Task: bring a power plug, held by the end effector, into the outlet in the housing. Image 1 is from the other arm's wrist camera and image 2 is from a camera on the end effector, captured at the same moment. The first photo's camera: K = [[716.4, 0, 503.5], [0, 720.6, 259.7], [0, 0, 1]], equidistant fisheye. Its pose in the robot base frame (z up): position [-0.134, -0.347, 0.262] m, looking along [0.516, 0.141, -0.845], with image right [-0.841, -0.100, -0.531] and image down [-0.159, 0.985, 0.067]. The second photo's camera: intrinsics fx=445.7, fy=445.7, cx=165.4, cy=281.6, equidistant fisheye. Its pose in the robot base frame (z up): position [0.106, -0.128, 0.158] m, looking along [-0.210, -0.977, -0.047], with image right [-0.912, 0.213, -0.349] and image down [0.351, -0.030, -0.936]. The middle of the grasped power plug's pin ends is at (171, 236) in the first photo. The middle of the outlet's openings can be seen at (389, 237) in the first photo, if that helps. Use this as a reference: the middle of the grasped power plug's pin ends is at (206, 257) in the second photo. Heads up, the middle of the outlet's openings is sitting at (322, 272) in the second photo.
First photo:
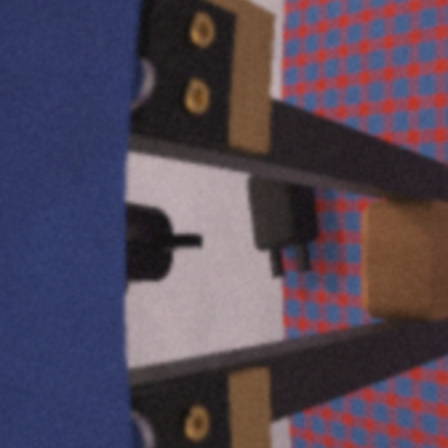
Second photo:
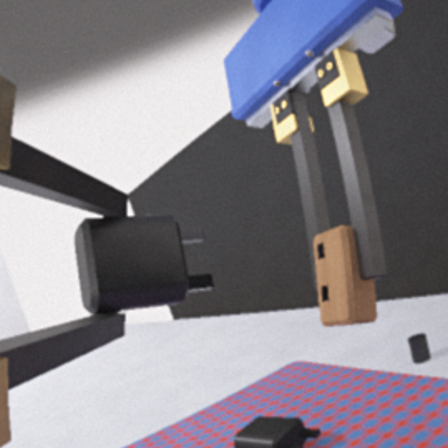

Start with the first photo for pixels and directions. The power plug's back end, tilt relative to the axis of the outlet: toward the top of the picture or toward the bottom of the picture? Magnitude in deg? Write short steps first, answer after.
Tip at (171, 236)
10 mm back along its center line: (148, 239)
If it were straight, that would be at (145, 237)
The difference has a component of 1.9 px toward the bottom of the picture
At about 3.46 px/mm, that's 1.9 / 3.46 = 0.5 mm
Its back end leans asin(0.5 / 10) = 3° that way, so its tip points toward the top of the picture
=> down, 3°

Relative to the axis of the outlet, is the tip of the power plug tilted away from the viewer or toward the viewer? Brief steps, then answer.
Tip at (171, 236)
10 mm back along its center line: (148, 239)
If it were straight, that would be at (145, 237)
The difference has a component of 2.1 px away from the viewer
At about 2.13 px/mm, that's 2.1 / 2.13 = 1.0 mm
Its back end leans asin(1.0 / 10) = 6° that way, so its tip points toward the viewer
=> toward

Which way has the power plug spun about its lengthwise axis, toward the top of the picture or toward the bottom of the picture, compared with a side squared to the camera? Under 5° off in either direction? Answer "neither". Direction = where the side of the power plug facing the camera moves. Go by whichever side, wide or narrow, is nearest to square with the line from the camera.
up

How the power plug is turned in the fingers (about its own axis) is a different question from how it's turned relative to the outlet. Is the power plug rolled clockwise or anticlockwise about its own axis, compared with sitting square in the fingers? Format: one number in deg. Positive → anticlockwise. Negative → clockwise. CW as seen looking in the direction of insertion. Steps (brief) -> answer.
Across its tip, its midline runs from (171, 243) to (172, 229)
Square in the fingers, that would run from (173, 243) to (170, 229)
So it's rolled about 15° anticlockwise
=> 15

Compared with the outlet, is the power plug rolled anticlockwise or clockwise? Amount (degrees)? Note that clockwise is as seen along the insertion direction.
anticlockwise, 4°

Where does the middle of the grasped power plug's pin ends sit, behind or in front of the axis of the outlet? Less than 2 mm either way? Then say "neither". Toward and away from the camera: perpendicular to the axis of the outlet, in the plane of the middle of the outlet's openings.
in front

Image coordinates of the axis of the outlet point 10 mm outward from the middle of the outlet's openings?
(353, 238)

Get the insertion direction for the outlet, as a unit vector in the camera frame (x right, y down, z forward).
[0.98, 0.00, -0.20]

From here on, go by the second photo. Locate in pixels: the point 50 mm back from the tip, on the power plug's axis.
(98, 265)

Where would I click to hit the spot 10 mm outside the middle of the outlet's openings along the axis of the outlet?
(307, 271)

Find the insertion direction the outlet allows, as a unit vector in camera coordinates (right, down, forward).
[0.94, 0.00, 0.33]

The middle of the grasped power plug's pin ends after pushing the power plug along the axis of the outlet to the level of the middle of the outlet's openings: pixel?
(320, 261)

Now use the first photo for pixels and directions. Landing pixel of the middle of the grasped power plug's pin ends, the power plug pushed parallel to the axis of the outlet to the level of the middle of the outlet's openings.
(381, 233)

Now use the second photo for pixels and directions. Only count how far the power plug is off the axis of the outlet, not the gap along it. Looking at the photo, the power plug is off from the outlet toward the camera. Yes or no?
No
